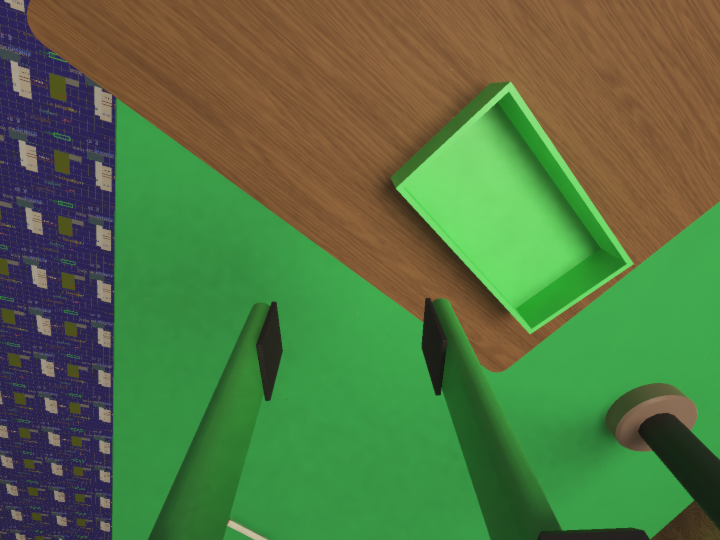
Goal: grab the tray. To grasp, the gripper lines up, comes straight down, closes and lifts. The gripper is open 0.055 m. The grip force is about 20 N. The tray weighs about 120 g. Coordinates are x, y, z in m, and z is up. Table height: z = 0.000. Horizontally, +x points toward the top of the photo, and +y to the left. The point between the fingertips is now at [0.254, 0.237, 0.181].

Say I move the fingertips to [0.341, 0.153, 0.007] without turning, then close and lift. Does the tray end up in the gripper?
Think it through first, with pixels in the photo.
Open fingertips: [425, 83] and [501, 83]
Their height above the table: 0.007 m
Way in: a finger hits the tray at [517, 91].
Answer: No

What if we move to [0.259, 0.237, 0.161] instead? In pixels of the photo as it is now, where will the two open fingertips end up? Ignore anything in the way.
[286, 288] and [415, 285]

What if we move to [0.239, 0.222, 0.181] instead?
[319, 356] and [455, 352]

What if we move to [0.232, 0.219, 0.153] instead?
[331, 330] and [445, 327]

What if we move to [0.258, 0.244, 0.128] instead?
[281, 258] and [389, 256]

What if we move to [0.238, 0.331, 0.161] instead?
[76, 334] and [202, 331]

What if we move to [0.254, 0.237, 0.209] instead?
[264, 380] and [440, 375]

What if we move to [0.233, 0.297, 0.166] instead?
[151, 349] and [277, 345]
